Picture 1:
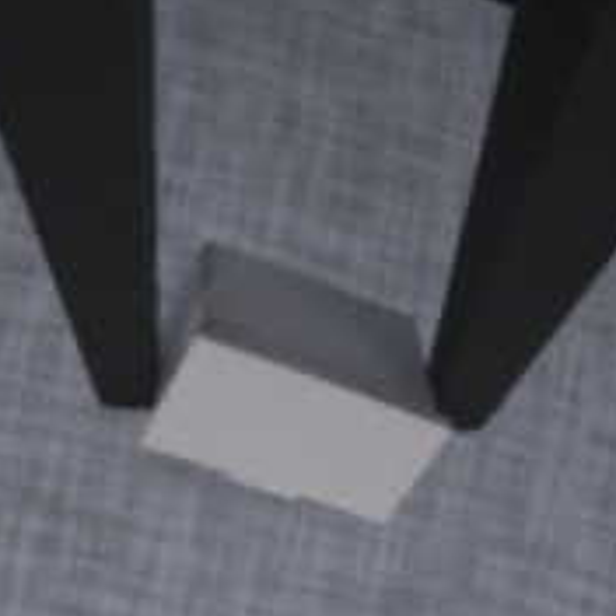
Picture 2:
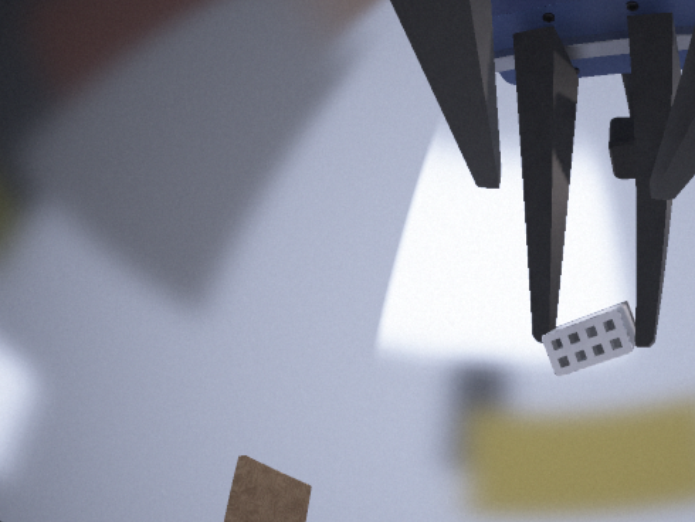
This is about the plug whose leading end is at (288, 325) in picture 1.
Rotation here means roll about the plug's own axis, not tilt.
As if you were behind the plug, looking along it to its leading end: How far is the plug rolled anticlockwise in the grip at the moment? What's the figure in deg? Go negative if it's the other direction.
-21
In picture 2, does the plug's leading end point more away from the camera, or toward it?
Toward
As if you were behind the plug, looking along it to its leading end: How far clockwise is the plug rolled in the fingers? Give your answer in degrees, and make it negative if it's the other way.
21
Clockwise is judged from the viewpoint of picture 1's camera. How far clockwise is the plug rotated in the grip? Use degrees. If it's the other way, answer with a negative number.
21
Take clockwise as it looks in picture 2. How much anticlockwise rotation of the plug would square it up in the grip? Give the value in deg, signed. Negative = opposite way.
-21
